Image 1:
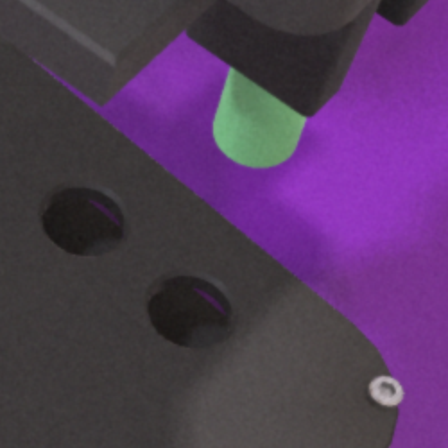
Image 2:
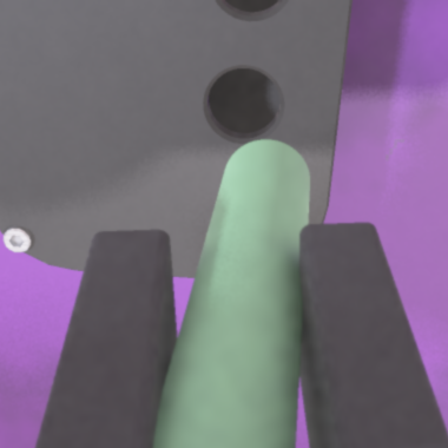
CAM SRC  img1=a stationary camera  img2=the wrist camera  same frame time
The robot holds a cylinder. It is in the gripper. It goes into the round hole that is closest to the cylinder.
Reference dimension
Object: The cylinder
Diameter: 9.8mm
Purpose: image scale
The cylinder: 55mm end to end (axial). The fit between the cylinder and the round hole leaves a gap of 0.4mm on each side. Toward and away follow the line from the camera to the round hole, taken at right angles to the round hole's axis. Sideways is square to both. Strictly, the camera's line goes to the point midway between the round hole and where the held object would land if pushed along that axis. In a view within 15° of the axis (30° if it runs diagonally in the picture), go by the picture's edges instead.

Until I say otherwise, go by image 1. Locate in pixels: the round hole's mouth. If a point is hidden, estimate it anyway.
(191, 309)
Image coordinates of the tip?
(255, 132)
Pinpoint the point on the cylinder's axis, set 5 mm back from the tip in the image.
(263, 107)
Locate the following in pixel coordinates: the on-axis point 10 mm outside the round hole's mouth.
(208, 265)
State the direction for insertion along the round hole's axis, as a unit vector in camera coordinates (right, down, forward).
[-0.06, 0.55, 0.83]
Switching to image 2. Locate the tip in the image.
(266, 180)
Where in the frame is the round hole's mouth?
(243, 105)
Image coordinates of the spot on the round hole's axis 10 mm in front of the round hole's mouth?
(241, 128)
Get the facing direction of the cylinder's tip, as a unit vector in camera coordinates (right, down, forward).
[0.07, -0.48, 0.88]
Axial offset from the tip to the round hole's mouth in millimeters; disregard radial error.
32.5 mm
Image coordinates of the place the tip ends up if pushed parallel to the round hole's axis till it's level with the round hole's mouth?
(267, 94)
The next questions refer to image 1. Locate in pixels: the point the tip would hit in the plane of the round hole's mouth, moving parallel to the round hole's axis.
(196, 284)
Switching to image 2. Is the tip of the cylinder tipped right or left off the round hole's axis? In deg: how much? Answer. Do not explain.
Right, 3°
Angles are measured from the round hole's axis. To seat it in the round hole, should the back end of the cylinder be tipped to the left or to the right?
right
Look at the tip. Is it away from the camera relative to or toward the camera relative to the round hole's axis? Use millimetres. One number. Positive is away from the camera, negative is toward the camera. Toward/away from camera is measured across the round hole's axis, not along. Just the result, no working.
-1.9
